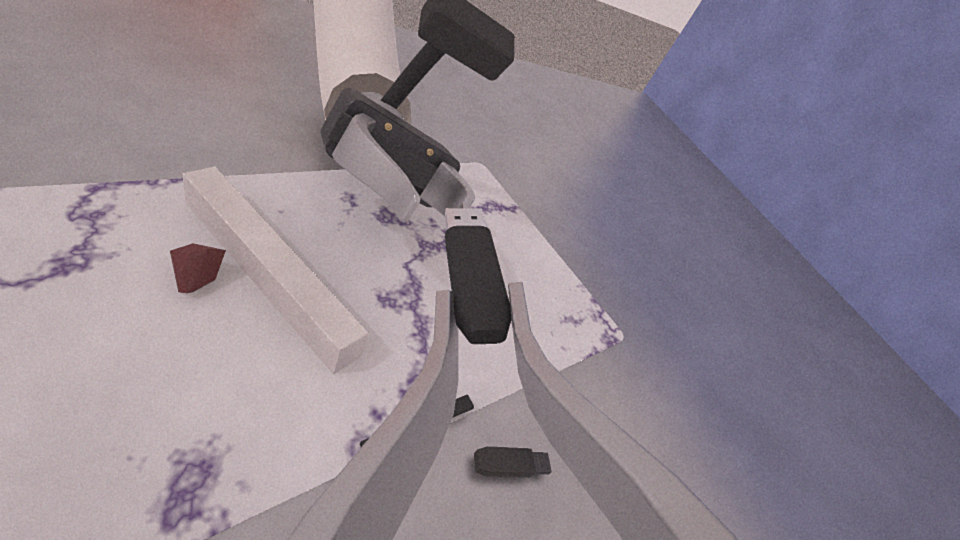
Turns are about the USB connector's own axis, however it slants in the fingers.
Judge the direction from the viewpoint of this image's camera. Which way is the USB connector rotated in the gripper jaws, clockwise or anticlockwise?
Clockwise
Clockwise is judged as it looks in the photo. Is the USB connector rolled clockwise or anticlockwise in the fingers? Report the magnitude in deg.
12° clockwise
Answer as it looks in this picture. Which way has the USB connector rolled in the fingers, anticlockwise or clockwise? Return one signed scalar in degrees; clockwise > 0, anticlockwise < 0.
12
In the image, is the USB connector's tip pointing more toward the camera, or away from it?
Away
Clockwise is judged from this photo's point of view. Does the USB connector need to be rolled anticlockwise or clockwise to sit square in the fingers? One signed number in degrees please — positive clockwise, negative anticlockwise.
-12
